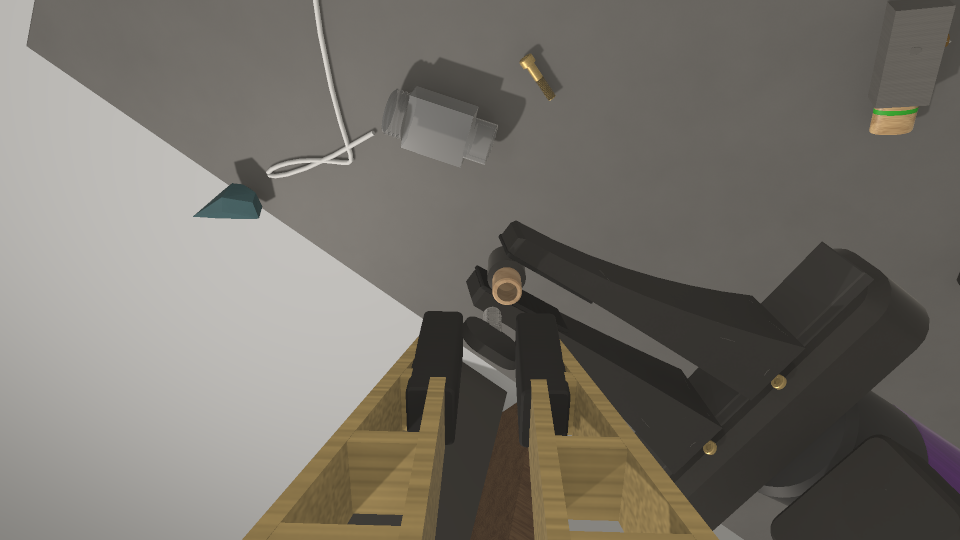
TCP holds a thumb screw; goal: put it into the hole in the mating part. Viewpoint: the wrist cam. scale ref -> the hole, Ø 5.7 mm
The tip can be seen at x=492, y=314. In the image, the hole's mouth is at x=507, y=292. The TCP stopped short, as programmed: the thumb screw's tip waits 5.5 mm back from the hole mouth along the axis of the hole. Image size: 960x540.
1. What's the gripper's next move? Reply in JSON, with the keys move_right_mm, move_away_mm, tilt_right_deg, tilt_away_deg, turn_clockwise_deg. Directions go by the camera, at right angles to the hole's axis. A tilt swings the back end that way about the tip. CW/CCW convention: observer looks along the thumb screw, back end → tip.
{"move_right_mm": 4.2, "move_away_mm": -4.1, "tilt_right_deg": 0, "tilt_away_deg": 0, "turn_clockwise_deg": 0}
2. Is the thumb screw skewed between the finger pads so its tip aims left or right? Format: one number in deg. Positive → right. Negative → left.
0
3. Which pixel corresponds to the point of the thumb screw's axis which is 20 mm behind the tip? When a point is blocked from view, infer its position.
x=491, y=351
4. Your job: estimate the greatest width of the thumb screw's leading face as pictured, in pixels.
18 px
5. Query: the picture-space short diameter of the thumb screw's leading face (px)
16 px
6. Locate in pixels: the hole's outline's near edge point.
x=507, y=282
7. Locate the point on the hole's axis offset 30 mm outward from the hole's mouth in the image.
x=509, y=345
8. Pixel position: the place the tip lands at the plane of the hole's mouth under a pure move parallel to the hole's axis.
x=492, y=305
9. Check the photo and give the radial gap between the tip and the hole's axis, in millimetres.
6 mm
